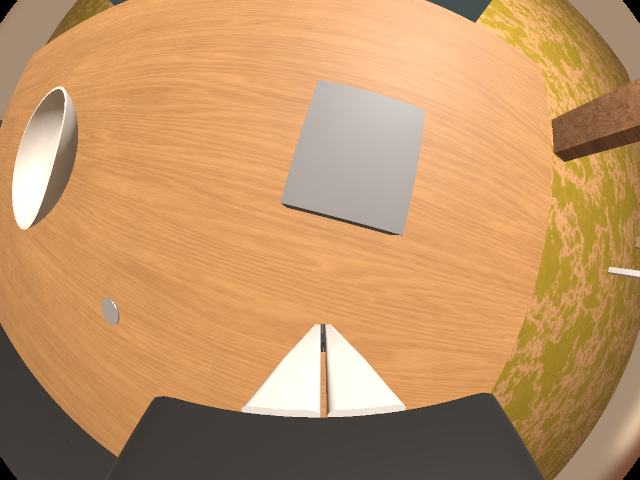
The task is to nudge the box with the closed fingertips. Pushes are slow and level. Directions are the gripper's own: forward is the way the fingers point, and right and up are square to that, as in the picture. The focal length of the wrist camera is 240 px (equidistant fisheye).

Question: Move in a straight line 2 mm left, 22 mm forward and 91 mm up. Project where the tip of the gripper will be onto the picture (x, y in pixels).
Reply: (317, 166)

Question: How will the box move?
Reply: It slides, and turns clockwise by about 15° (seen from above).

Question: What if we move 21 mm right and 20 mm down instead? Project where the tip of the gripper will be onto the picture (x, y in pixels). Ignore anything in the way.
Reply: (357, 352)

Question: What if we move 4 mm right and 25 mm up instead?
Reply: (328, 291)
